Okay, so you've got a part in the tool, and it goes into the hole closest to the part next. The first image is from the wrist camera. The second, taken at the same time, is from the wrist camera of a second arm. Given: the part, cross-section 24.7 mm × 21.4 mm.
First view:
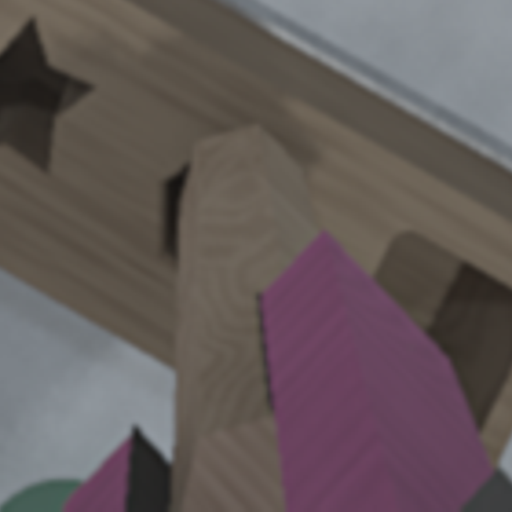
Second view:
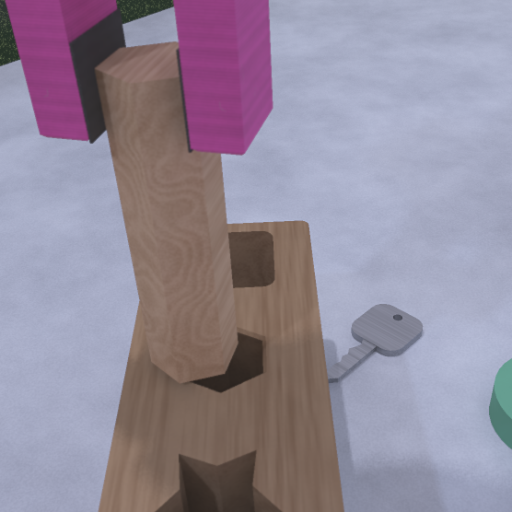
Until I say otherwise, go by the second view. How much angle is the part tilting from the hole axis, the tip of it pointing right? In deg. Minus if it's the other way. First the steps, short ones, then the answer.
Tip at (195, 352)
50 mm back along its center line: (173, 199)
If it were straight, that would be at (173, 199)
The difference has a component of 0.0 px left
At about 4.22 px/mm, that's 0.0 / 4.22 = 0.0 mm
Its tail end leans asin(0.0 / 50) = 0° that way
Final answer: 0

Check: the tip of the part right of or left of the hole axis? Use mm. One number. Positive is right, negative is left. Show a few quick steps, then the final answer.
Tip at (195, 352), hole at (221, 355)
Gap along the axis ≈ 1.8 mm
Pushed straight in, it lands at (195, 357)
Its miss has a component of 26.0 px left
Scale that way ≈ 3.56 px/mm
Offset = 26.0 / 3.56 = 7.3 mm
Final answer: -7.3

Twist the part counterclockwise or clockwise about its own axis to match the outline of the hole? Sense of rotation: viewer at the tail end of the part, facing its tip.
Counterclockwise
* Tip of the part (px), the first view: (241, 187)
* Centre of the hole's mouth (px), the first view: (223, 217)
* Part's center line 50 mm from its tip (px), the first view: (257, 340)
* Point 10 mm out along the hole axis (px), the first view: (224, 243)
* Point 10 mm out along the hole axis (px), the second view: (218, 329)
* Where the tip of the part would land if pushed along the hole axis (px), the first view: (241, 183)
